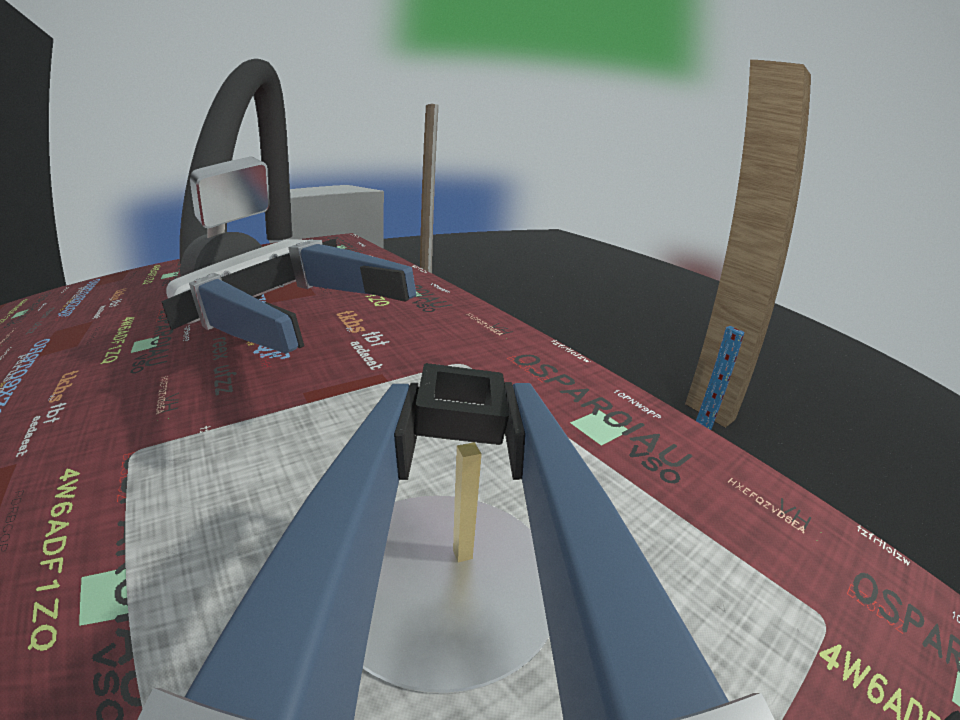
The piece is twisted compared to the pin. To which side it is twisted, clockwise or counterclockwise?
Clockwise
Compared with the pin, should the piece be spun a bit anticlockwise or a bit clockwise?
anticlockwise
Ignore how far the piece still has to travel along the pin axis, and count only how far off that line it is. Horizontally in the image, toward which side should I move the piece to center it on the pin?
The right.
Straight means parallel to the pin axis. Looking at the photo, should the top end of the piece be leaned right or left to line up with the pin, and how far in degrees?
Left, 5°
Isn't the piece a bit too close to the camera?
Yes
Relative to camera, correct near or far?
Far
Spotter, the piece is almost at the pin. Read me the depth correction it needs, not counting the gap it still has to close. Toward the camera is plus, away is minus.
-3.1 mm
